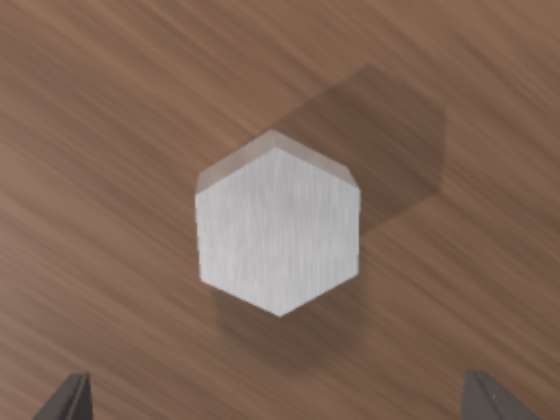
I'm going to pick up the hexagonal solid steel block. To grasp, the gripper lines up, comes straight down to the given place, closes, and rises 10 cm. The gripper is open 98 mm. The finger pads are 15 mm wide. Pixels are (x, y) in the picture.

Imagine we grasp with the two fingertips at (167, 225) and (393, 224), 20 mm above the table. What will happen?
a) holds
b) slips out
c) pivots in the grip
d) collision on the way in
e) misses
a
